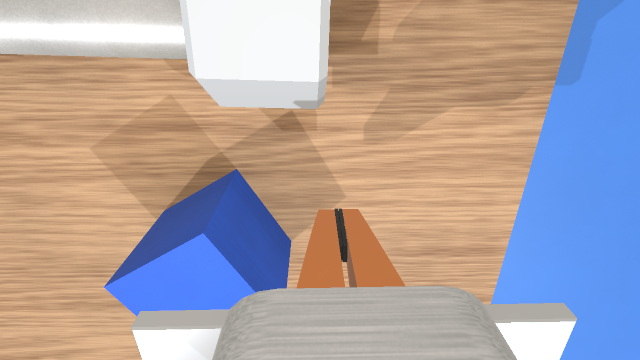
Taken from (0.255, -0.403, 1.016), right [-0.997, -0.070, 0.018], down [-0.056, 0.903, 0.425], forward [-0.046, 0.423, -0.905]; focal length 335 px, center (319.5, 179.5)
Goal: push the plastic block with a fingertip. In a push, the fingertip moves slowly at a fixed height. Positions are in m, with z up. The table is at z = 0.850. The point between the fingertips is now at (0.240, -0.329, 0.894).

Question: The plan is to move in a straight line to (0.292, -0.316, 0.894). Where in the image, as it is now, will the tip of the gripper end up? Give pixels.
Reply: (215, 235)

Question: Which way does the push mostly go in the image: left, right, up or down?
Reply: left

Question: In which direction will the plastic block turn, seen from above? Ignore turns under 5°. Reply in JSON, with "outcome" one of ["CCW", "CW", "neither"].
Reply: {"outcome": "CCW"}
